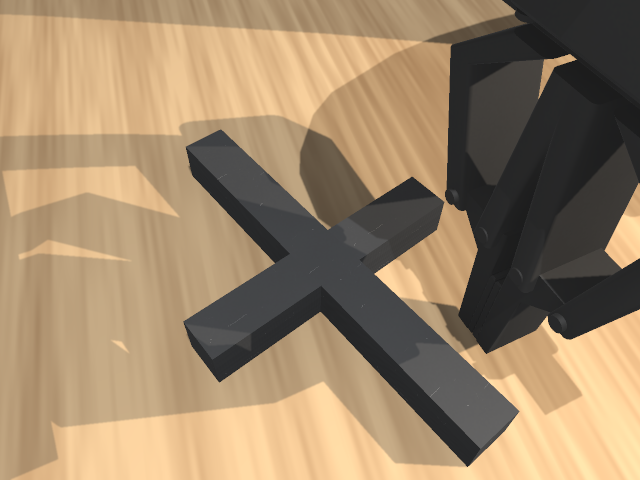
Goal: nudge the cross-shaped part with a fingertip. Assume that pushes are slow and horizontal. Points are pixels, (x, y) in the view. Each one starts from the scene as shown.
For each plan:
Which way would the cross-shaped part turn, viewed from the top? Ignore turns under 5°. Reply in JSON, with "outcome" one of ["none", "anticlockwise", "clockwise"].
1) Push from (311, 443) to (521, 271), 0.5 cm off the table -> {"outcome": "anticlockwise"}
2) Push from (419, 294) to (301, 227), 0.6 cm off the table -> {"outcome": "anticlockwise"}
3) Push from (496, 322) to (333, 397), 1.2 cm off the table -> {"outcome": "clockwise"}
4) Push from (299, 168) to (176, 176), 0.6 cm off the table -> {"outcome": "anticlockwise"}
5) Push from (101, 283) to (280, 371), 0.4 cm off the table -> {"outcome": "anticlockwise"}
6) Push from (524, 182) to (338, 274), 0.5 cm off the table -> {"outcome": "none"}
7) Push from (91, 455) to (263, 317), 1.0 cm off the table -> {"outcome": "none"}
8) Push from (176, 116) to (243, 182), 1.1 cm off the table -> {"outcome": "none"}
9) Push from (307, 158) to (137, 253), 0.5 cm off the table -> {"outcome": "anticlockwise"}
